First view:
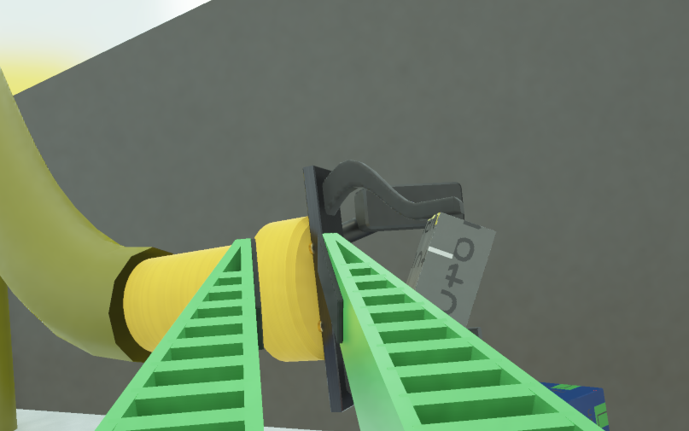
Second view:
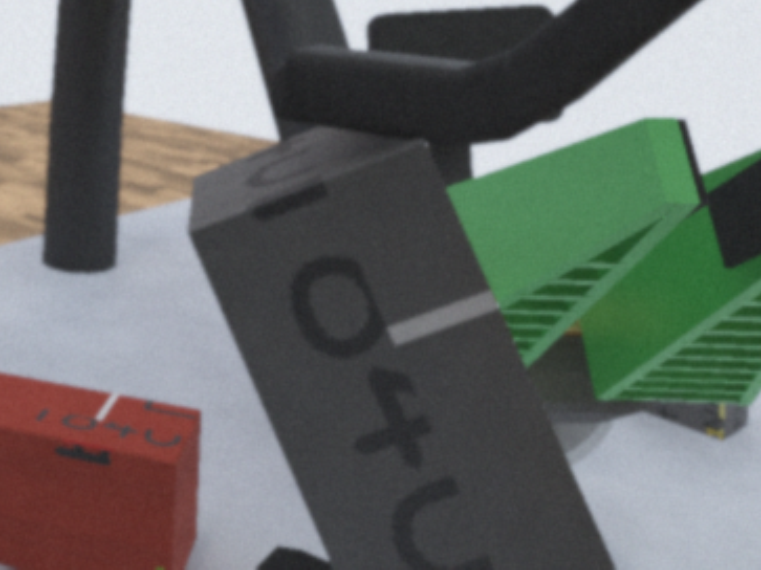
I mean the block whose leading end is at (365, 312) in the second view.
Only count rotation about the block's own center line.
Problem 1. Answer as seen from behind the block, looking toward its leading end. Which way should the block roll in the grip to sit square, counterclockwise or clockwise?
clockwise
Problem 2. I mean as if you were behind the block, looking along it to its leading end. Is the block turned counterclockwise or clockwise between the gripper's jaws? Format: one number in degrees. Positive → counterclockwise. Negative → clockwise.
25.8
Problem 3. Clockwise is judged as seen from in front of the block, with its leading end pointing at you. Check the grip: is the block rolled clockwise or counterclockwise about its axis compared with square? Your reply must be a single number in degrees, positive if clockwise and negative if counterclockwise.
25.8
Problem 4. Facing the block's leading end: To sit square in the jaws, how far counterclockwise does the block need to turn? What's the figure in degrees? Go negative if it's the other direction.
25.8
